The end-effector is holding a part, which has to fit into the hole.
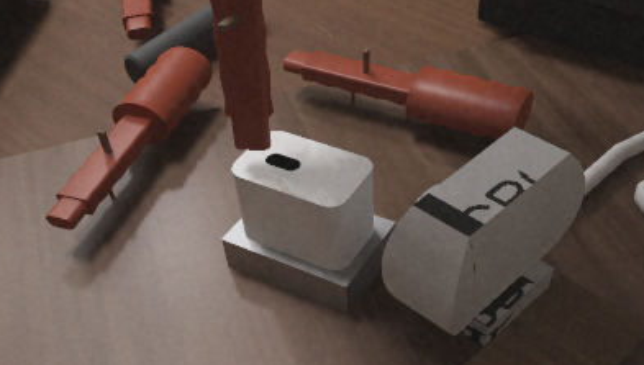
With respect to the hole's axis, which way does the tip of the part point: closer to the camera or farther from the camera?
closer
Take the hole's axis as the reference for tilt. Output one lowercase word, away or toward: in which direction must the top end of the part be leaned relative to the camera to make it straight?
toward
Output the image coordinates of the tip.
[253, 146]
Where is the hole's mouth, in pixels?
[283, 162]
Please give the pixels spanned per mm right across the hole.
3.5
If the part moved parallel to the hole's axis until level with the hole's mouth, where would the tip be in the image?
[256, 165]
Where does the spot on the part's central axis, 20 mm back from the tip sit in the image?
[244, 72]
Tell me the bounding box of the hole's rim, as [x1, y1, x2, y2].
[265, 153, 300, 170]
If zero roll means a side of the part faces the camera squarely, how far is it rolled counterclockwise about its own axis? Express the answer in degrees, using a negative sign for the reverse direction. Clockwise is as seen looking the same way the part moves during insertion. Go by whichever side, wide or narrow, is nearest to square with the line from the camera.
-21
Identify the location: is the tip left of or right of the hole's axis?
left
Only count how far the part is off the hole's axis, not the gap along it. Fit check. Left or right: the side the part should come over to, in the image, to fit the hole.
Right
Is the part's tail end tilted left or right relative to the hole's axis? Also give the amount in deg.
3 degrees right
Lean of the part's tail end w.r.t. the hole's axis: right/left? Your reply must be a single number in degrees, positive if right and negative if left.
3
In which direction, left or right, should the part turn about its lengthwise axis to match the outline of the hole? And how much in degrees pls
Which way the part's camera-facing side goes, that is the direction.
17 degrees left
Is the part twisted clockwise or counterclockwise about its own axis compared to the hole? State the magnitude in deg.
17 degrees counterclockwise
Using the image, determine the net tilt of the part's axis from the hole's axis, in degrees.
14
